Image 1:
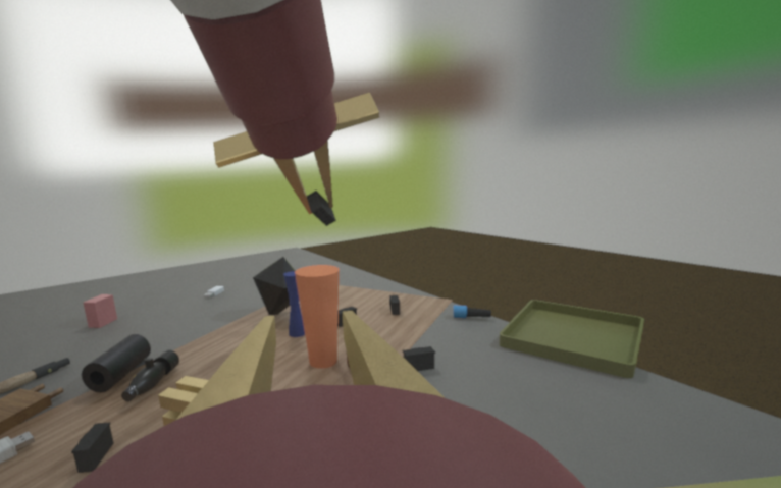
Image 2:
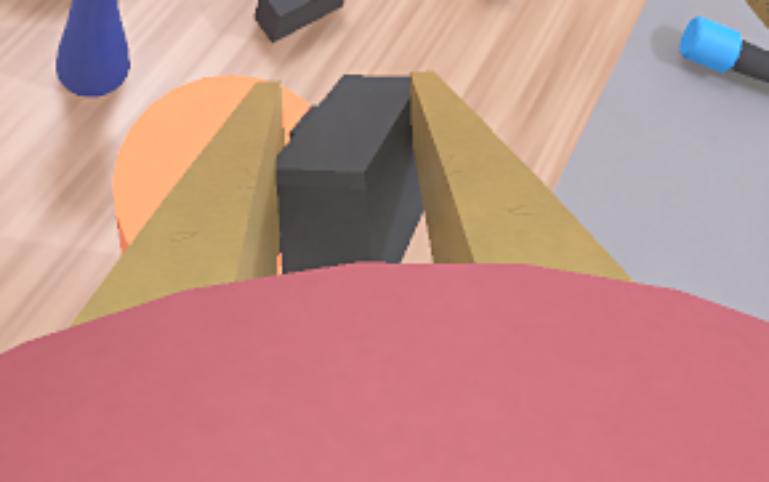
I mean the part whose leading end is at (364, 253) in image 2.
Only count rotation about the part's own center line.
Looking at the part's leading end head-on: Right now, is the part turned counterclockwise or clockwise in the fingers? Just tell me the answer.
counterclockwise
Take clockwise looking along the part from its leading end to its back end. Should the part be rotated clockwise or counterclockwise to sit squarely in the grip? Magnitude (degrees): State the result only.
clockwise, 18 degrees
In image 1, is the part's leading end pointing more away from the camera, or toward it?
toward
